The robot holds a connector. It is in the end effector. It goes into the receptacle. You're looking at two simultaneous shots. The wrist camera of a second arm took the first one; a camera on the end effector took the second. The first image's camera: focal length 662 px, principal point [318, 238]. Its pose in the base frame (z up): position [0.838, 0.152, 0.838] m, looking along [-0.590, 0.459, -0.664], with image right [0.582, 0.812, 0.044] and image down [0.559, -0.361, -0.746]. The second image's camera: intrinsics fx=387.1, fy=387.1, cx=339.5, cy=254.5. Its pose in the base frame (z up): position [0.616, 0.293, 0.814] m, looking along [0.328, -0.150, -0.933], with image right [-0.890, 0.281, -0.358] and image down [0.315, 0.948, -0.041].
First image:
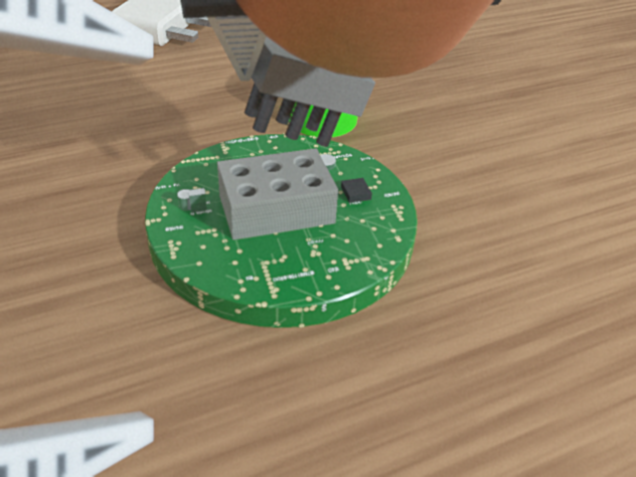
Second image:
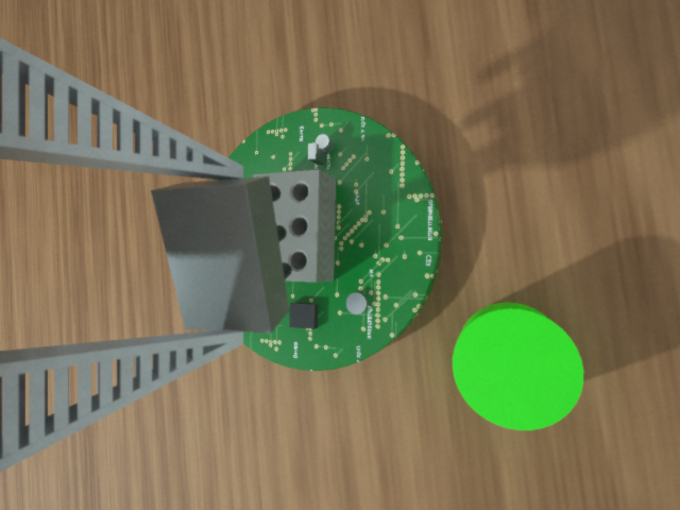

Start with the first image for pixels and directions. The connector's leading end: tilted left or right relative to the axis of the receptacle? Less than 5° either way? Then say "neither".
left

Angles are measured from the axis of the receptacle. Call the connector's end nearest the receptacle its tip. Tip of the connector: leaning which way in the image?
Left

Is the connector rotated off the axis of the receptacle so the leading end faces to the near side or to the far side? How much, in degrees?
near side, 11°

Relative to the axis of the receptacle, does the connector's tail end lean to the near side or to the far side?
far side

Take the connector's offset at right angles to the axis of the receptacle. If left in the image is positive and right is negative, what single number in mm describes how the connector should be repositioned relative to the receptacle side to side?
+3.4 mm

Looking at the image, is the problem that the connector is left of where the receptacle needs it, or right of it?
It's right of it.

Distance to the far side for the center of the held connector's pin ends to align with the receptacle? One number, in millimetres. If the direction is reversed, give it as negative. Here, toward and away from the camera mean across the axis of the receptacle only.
-3.2
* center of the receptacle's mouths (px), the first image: [276, 175]
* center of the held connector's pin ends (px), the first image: [286, 129]
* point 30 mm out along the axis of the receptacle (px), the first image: [276, 102]
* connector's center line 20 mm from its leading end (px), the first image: [306, 76]
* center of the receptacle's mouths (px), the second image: [283, 226]
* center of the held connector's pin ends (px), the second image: [261, 233]
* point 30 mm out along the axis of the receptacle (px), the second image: [230, 214]
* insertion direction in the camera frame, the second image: [0.36, 0.04, 0.93]
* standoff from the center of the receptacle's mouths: 17.5 mm
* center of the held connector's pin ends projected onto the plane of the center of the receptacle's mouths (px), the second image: [288, 237]
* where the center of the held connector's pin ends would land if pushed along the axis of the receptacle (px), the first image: [285, 170]

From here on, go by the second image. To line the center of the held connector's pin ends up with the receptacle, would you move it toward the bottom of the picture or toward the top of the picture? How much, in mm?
up, 3.6 mm

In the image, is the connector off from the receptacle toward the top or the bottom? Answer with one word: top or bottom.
bottom
